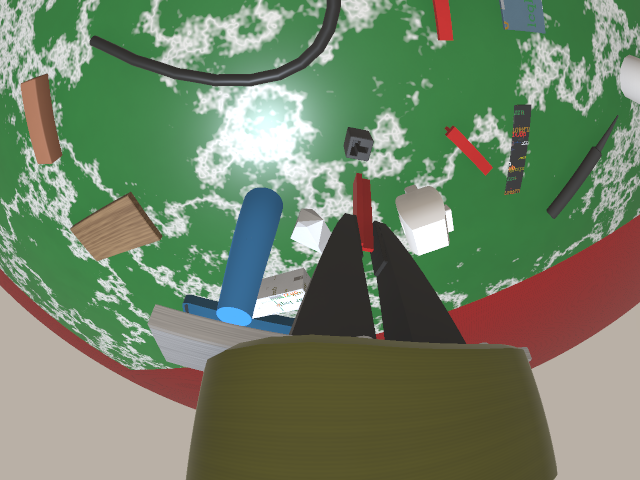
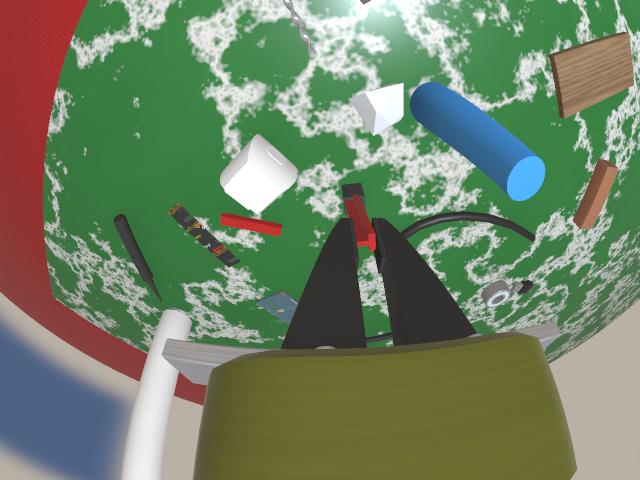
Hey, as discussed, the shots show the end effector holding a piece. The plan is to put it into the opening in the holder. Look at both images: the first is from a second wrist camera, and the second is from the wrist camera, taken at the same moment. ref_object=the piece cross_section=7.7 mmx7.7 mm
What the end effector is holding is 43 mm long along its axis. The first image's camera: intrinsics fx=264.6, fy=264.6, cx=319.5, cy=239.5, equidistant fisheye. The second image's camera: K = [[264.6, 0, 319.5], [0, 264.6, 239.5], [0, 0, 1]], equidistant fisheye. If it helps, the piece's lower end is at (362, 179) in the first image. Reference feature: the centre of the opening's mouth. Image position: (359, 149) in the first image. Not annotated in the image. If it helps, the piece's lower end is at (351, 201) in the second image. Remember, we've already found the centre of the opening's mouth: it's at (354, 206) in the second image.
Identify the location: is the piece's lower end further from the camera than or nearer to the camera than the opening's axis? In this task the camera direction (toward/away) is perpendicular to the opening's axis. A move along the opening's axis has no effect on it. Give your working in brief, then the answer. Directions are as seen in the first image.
The first image: tip at (362, 179), opening at (359, 149)
The second image: tip at (351, 201), opening at (354, 206)
Let g be the gap along the axis, d the offset away from the first image's camera, and s the offset to the right in the first image
s ≈ -3.6 mm
In the first image it looks 15.3 mm out along the axis: 0.4 g + 0.92 d + 0.03 s = 15.3
In the second image it looks -2.5 mm out along the axis: 0.58 g - 0.75 d + 0.33 s = -2.5
Solving: g = 12.4 mm, d = 11.4 mm
=> Further
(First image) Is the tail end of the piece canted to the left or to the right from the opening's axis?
Left
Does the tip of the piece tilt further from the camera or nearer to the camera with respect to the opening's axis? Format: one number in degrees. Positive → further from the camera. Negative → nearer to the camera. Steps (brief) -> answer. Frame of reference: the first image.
Tip at (362, 179)
30 mm back along its center line: (363, 224)
If it were straight, that would be at (371, 214)
The difference has a component of 8.0 px further from the camera
At about 1.84 px/mm, that's 8.0 / 1.84 = 4.3 mm
Its tail end leans asin(4.3 / 30) = 8° that way, so its tip points nearer to the camera
=> -8
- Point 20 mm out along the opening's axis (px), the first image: (365, 165)
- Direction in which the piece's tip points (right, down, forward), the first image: [0.09, -0.79, 0.60]
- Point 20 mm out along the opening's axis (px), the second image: (358, 227)
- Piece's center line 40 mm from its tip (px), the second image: (364, 238)
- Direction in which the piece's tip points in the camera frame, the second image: [-0.03, -0.50, 0.86]
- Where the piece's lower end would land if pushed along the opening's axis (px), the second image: (349, 189)
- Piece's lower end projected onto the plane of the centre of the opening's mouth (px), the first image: (359, 169)
